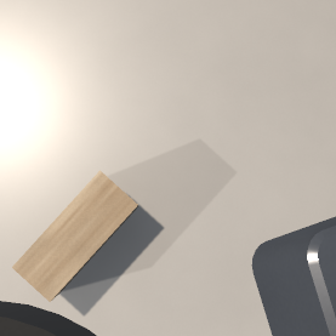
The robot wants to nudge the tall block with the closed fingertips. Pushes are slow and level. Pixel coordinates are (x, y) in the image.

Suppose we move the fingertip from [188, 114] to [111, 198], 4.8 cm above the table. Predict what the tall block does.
It slides along with almost no turn.
